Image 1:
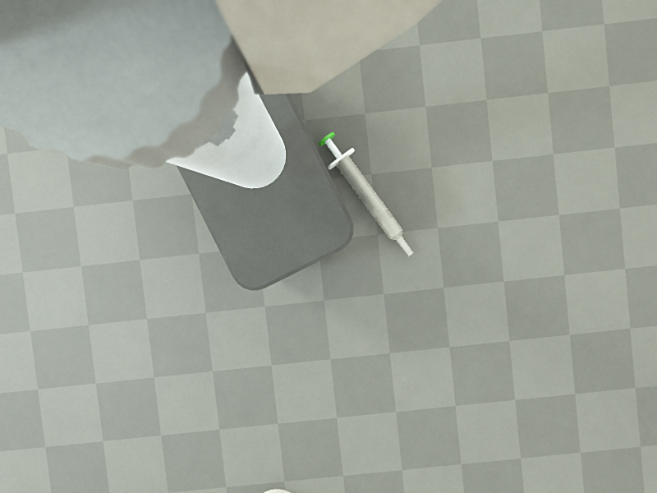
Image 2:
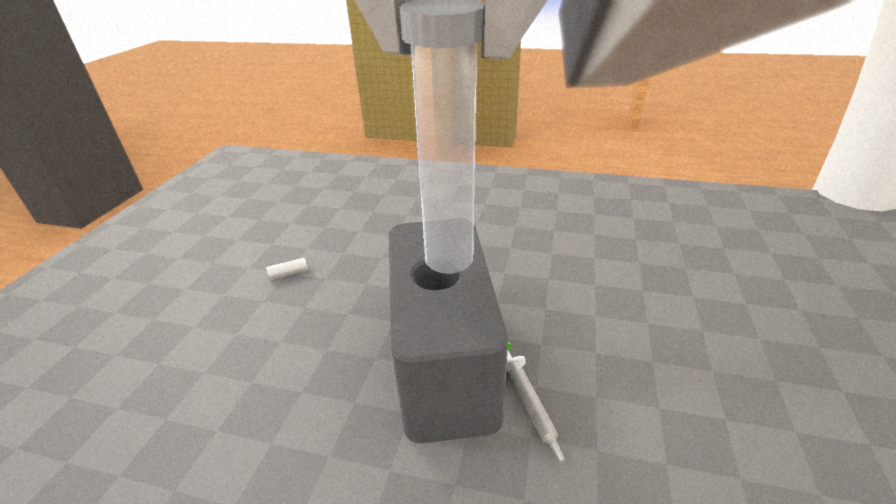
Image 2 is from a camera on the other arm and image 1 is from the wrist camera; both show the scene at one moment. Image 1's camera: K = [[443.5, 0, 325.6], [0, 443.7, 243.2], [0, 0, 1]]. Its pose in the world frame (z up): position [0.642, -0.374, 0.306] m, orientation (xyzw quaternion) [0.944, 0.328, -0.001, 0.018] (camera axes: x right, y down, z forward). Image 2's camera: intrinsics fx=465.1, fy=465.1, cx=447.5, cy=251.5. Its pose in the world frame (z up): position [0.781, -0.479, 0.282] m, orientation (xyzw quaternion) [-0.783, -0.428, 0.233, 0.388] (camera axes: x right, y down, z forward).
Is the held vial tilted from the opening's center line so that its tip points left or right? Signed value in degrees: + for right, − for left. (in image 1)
-2
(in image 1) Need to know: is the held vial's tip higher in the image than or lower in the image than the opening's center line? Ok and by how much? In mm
10.7 mm lower
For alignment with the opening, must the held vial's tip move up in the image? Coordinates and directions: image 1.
yes
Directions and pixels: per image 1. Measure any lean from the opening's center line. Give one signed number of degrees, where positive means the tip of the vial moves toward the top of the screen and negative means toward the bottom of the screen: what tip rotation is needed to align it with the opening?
-2
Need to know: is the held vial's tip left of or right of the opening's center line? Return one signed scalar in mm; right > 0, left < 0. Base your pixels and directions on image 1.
13.0
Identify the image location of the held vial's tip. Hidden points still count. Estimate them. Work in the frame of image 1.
(253, 155)
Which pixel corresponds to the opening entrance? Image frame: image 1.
(233, 139)
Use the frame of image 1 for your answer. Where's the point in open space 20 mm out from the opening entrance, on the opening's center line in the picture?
(222, 130)
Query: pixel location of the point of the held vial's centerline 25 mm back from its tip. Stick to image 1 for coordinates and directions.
(242, 146)
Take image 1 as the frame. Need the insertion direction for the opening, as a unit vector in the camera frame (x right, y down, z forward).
[0.01, -0.03, 1.00]
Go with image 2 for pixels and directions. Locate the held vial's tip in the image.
(449, 258)
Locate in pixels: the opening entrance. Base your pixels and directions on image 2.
(436, 272)
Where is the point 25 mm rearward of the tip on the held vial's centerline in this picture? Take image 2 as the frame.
(448, 223)
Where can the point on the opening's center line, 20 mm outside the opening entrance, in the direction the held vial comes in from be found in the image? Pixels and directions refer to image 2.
(434, 246)
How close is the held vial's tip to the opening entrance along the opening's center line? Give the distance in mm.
21.5 mm
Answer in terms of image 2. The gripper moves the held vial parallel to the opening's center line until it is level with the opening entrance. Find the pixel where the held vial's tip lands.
(450, 287)
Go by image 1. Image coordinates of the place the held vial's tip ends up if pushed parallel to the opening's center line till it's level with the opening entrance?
(261, 162)
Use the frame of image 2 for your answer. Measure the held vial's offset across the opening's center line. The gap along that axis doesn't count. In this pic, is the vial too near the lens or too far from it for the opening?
Too near
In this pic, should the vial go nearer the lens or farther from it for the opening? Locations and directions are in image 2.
Farther
